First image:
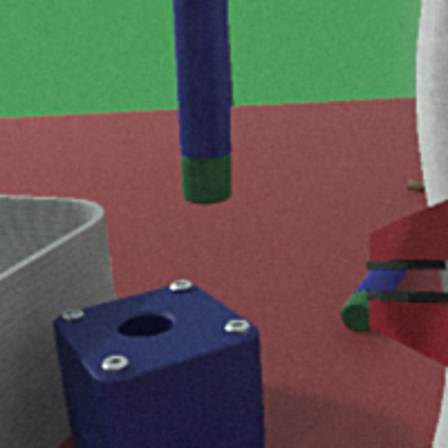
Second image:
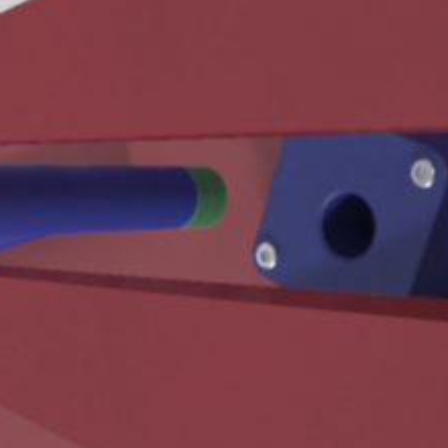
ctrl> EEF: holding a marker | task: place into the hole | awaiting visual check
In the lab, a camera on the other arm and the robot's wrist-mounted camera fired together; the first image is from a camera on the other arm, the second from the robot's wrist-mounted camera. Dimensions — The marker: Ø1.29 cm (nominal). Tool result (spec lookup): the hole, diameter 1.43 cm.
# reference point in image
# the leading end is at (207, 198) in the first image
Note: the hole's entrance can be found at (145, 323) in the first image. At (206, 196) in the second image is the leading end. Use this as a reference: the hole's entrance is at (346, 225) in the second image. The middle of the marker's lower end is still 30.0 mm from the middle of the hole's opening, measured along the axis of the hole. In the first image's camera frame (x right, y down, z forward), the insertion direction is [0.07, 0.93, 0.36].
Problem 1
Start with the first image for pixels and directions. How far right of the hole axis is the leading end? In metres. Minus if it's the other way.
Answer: 0.0190
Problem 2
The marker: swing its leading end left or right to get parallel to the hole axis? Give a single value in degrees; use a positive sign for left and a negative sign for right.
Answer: -2
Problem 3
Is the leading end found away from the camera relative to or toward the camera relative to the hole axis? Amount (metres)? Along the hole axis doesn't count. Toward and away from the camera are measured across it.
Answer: Away, 0.0076 m
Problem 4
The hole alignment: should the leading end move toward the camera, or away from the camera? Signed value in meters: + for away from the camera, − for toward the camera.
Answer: -0.0076
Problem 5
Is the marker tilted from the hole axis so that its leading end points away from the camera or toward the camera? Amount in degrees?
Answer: Away, 2 degrees
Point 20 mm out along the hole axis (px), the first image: (137, 251)
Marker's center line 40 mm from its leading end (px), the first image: (201, 35)
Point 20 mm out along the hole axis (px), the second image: (302, 233)
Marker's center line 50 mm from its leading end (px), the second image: (50, 199)
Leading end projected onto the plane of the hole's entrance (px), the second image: (277, 189)
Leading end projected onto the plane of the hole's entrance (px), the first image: (215, 304)
